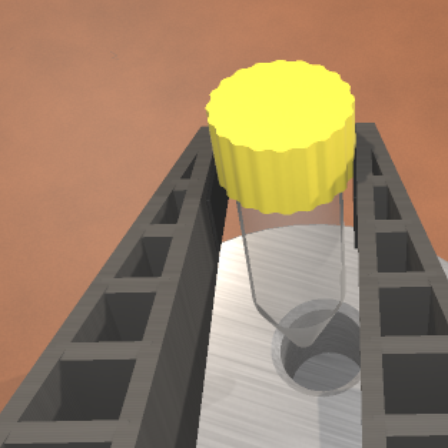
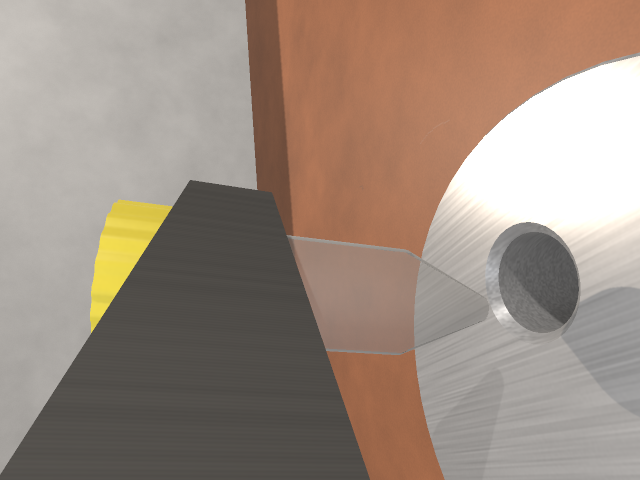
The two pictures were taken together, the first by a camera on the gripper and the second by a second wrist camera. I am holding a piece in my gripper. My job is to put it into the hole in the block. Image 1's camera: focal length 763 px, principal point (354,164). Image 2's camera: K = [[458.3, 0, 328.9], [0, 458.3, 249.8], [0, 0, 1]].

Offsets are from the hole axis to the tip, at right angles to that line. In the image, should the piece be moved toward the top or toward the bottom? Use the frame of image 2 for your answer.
Top
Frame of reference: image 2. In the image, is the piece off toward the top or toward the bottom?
Bottom
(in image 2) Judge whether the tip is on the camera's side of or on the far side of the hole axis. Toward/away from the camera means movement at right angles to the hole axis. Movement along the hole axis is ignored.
far side
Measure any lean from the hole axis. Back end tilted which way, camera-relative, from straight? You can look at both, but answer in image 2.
Away from the camera.
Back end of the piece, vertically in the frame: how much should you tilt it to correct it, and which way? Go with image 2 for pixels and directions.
10°, down
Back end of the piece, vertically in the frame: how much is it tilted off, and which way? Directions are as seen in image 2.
10°, up
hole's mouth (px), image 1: (322,345)
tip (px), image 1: (304,338)
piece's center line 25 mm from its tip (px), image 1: (296,265)
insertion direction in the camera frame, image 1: [0.02, 0.59, 0.81]
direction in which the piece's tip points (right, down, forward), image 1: [0.01, 0.73, 0.68]
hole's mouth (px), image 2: (527,282)
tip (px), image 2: (481,308)
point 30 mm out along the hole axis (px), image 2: (397,293)
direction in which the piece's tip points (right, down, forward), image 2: [0.96, 0.11, 0.25]
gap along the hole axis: 11.0 mm
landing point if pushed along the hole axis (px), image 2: (524,304)
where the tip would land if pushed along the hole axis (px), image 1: (307,356)
